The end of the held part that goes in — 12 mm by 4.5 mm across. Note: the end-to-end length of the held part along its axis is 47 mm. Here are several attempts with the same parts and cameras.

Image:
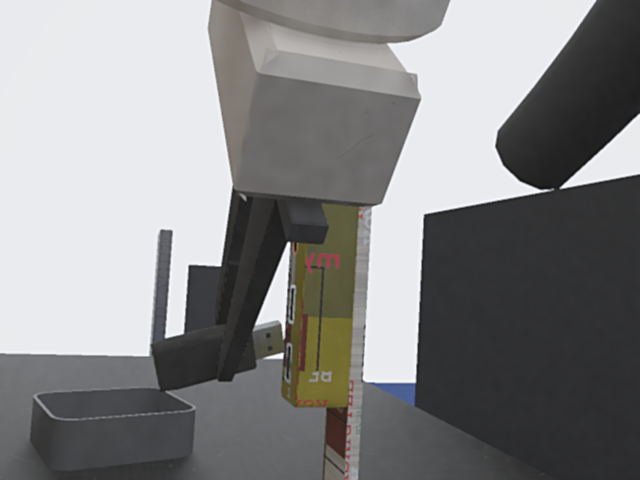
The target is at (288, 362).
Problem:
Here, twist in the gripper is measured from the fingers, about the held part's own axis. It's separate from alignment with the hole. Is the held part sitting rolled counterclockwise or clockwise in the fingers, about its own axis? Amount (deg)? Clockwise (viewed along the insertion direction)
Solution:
24.5° counterclockwise

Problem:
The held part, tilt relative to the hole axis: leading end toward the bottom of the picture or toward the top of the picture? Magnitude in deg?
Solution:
15.1° up

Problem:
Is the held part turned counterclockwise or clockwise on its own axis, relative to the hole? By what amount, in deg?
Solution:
15.4° clockwise

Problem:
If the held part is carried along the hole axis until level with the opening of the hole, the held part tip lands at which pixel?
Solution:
(289, 336)

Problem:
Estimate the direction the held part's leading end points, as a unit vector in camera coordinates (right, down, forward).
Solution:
[0.93, -0.19, 0.32]

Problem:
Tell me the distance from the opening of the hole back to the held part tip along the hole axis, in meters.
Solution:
0.0031

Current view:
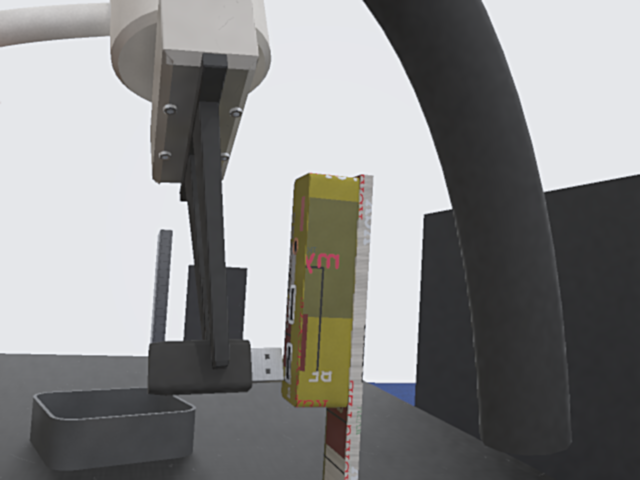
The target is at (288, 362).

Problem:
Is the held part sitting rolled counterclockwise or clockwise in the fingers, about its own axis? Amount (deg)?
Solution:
0.0°

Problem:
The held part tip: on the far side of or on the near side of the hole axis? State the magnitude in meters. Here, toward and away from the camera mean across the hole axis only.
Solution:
0.0052 m to the near side

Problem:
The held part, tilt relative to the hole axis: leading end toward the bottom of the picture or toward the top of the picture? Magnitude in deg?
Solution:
2.2° up

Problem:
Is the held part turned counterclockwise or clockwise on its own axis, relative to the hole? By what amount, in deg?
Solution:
21.3° counterclockwise

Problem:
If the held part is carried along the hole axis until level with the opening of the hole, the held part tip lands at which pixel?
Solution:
(292, 364)

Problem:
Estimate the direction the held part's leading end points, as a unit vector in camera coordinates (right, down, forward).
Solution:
[0.95, 0.03, 0.31]

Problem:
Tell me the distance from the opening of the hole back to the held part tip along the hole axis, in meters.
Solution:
0.0042

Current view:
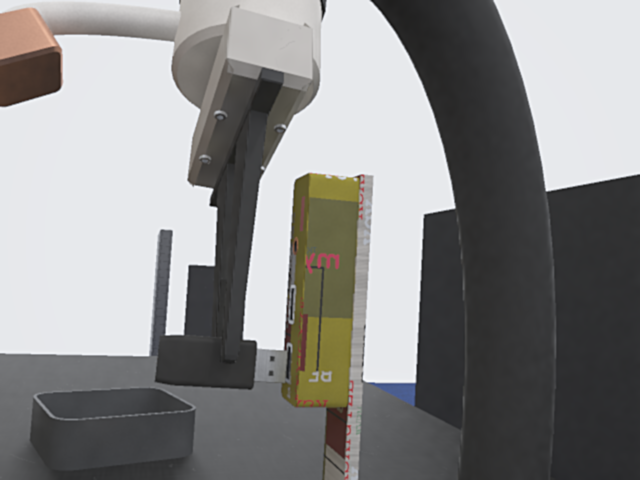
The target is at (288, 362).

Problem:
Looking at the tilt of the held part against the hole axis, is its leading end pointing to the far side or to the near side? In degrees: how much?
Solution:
3.6° to the near side

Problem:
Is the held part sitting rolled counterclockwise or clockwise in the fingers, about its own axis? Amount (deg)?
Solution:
16.6° clockwise

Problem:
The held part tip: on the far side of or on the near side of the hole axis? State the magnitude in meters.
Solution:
0.0007 m to the far side

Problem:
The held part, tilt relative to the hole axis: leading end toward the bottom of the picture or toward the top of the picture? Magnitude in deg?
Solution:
3.0° down

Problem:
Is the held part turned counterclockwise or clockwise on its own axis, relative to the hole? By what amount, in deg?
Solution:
5.9° counterclockwise

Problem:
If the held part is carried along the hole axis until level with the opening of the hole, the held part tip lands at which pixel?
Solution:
(288, 366)

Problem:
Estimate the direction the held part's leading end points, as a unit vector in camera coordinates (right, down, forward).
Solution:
[0.96, 0.11, 0.24]

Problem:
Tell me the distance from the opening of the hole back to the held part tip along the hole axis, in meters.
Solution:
0.0010

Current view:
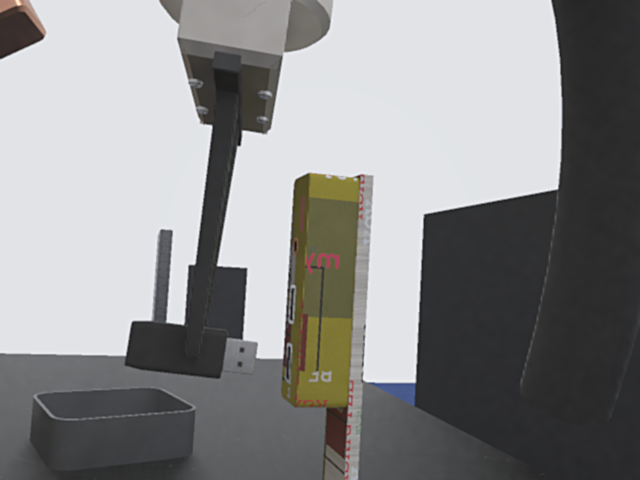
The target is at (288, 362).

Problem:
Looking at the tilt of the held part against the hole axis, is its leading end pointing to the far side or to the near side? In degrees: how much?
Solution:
10.6° to the near side

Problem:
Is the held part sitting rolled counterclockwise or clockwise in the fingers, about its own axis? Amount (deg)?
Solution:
0.0°

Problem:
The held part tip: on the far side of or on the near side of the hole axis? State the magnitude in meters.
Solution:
0.0053 m to the far side

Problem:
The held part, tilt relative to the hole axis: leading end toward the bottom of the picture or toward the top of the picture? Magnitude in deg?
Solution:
6.0° down

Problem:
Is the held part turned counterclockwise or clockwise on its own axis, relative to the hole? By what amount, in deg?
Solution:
1.0° counterclockwise

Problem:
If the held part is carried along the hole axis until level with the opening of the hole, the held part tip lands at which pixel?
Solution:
(285, 358)

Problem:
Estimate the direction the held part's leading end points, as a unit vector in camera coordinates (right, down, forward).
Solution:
[0.98, 0.14, 0.11]

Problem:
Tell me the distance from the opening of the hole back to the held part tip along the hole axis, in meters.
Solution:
0.0114

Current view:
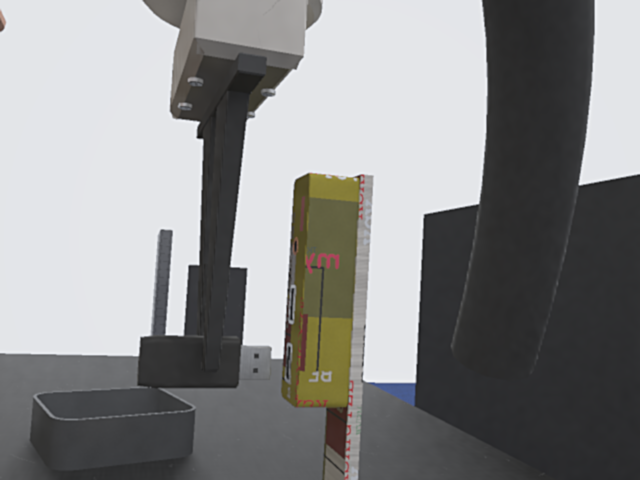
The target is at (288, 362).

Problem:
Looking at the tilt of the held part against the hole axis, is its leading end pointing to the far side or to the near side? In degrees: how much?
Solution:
0.0°

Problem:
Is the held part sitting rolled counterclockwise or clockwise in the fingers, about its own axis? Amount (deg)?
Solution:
0.0°

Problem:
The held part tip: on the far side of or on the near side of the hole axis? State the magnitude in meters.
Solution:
0.0000 m

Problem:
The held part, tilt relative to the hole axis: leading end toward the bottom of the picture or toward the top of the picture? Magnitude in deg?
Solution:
0.0°

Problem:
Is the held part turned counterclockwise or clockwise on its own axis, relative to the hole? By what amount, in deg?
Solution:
0.0°

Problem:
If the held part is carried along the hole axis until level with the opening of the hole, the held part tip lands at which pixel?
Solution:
(288, 362)

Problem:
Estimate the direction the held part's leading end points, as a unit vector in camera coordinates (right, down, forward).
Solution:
[0.95, 0.07, 0.31]

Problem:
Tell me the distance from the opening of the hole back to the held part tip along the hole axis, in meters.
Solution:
0.0073

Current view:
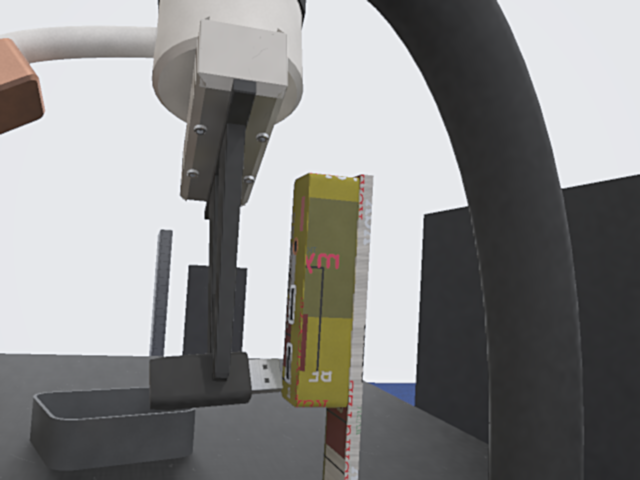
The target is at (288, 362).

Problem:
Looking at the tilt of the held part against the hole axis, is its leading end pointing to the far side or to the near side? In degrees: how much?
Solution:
1.0° to the near side

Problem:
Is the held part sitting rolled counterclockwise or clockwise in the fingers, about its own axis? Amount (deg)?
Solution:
8.0° counterclockwise

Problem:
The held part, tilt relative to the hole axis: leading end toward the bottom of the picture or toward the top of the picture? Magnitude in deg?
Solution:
4.3° up

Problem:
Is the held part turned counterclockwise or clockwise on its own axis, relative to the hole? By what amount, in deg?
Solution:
31.0° counterclockwise

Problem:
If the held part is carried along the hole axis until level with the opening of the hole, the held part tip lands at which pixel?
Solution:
(287, 374)

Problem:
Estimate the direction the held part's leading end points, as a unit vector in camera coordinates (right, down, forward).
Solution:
[0.95, 0.00, 0.30]

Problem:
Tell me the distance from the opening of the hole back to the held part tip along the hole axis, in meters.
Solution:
0.0031
